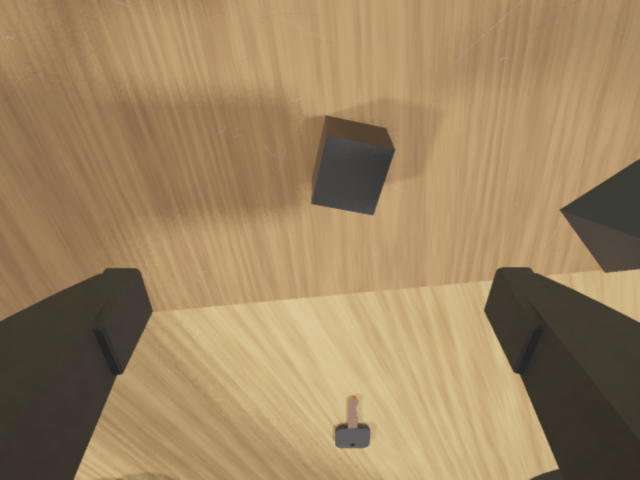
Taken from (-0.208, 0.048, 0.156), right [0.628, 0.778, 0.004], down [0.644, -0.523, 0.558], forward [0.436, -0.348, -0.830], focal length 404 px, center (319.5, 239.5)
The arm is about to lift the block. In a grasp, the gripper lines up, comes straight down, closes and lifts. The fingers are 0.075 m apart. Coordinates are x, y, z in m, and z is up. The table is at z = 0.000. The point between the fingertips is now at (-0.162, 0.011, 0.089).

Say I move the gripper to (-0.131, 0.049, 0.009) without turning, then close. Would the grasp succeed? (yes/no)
no
